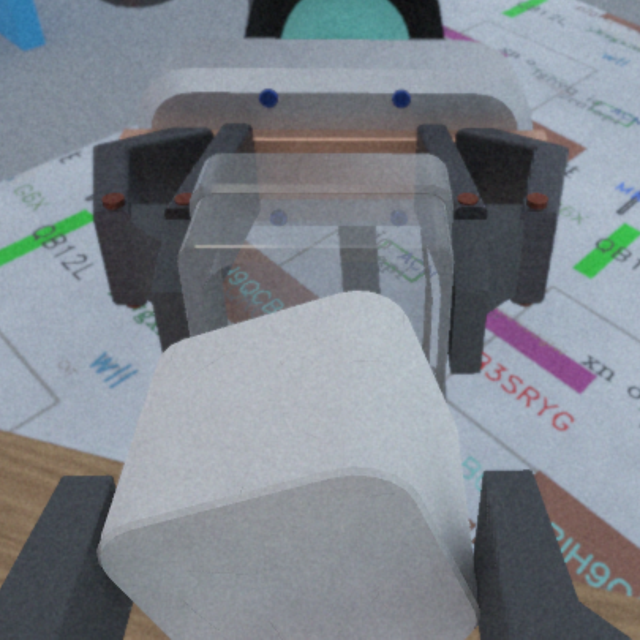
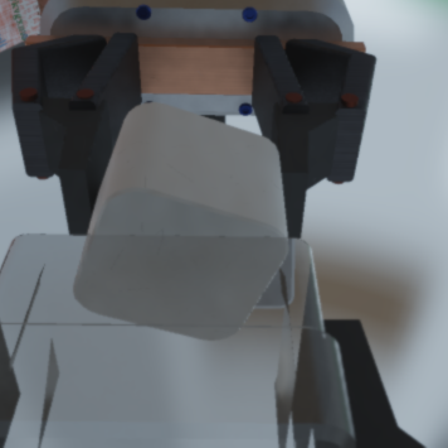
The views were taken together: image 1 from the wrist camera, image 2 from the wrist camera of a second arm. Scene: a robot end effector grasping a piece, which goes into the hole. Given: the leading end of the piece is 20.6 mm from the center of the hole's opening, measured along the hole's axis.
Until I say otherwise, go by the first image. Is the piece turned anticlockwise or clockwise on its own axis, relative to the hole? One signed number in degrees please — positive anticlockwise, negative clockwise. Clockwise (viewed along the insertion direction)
20
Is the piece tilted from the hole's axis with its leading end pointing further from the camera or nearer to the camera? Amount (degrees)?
nearer, 1 degree
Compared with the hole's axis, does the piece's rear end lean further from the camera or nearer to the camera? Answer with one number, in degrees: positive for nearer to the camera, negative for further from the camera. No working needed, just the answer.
-1
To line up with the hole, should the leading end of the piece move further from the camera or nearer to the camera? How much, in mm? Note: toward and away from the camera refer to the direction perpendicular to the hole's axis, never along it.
further, 8 mm
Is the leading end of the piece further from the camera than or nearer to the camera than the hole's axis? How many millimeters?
nearer, 8 mm
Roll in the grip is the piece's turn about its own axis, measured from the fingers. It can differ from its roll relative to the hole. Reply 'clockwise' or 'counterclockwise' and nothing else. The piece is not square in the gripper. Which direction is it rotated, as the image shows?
counterclockwise
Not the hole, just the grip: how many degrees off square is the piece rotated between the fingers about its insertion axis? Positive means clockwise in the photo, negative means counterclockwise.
-20°
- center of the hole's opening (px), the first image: (320, 351)
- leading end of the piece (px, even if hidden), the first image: (313, 404)
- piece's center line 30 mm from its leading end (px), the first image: (299, 586)
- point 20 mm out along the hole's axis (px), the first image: (314, 435)
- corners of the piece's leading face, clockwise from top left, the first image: (143, 352), (387, 279), (464, 450), (254, 504)
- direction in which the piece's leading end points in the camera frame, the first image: [-0.04, -0.56, 0.83]
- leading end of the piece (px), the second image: (177, 273)
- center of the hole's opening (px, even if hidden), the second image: (166, 332)
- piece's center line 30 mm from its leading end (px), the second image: (186, 181)
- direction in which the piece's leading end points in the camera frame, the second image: [0.00, 0.57, -0.82]
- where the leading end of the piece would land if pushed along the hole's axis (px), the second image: (169, 359)
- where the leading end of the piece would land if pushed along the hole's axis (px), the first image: (321, 319)
